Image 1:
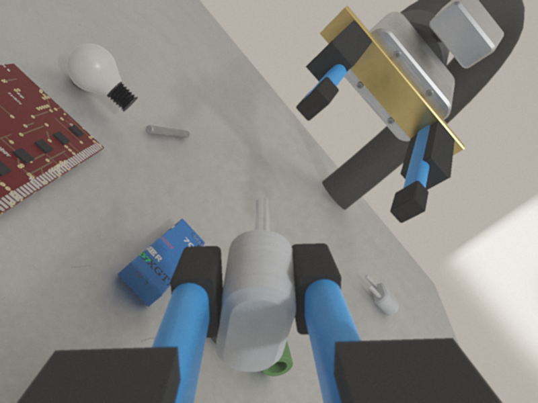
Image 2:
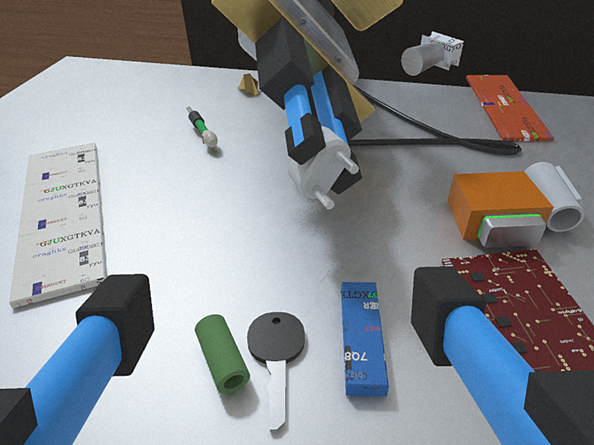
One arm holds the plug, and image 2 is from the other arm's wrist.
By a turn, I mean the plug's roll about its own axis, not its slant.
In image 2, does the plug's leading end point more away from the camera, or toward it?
Toward
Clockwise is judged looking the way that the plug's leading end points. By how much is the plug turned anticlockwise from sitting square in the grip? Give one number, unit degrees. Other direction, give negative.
-10
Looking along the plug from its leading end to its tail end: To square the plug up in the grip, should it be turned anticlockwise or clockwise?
Clockwise
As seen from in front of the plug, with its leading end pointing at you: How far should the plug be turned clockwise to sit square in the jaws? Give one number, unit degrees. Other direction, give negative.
+10
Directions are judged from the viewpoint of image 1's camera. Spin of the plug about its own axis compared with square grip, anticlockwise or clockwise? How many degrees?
Clockwise, 10 degrees
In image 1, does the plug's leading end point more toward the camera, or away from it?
Away
